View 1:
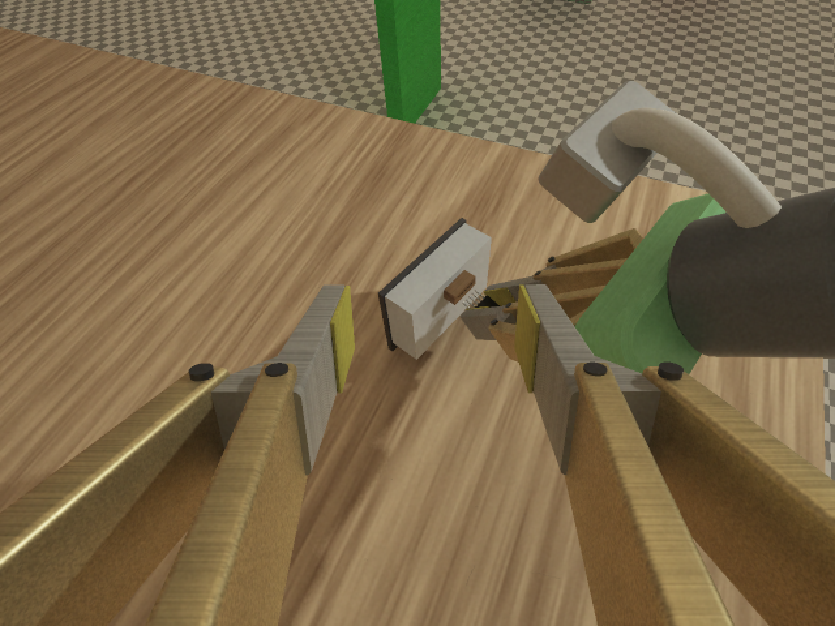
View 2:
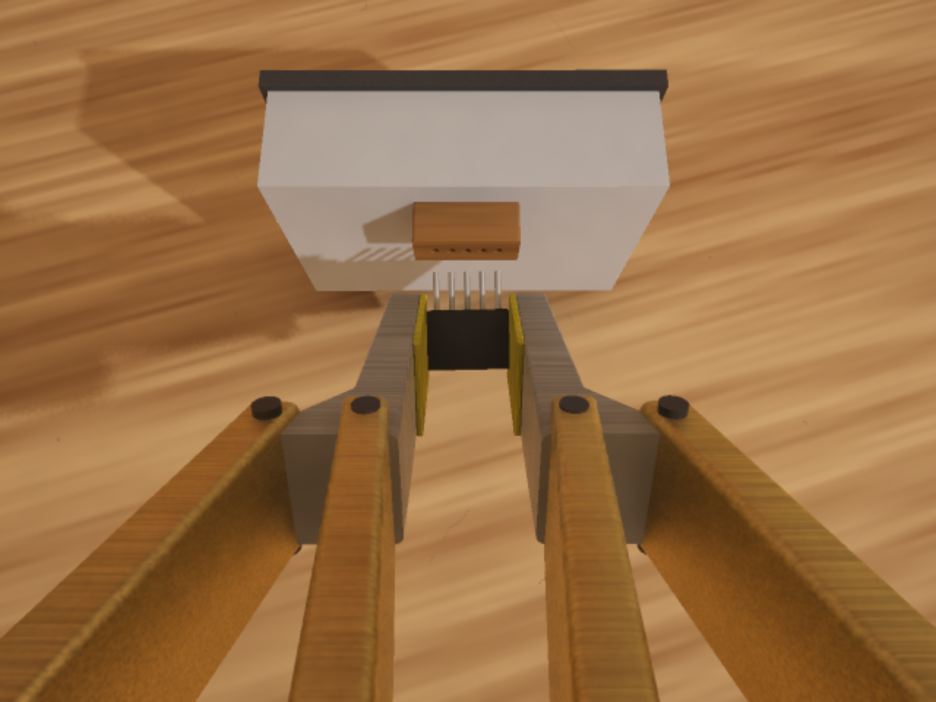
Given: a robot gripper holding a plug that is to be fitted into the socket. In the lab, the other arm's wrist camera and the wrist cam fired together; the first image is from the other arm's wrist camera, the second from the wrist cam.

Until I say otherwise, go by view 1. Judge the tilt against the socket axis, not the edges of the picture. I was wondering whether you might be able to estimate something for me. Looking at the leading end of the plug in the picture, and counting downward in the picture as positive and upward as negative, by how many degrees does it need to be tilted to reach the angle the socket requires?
+9°
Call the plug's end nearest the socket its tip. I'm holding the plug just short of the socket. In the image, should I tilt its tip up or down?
Down
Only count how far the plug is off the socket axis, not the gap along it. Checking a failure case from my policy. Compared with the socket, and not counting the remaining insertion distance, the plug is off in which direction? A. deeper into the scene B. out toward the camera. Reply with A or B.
A
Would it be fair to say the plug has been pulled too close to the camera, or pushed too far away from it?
pushed
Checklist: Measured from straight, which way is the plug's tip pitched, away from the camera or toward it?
The tip is pitched 17° toward the camera.
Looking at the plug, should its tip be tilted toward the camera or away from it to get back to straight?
away
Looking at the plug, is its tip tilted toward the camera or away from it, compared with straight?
toward
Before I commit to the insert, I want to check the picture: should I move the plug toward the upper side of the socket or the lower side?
Move it toward the upper side in the picture.
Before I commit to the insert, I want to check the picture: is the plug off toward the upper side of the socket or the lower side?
It's off toward the lower side in the picture.
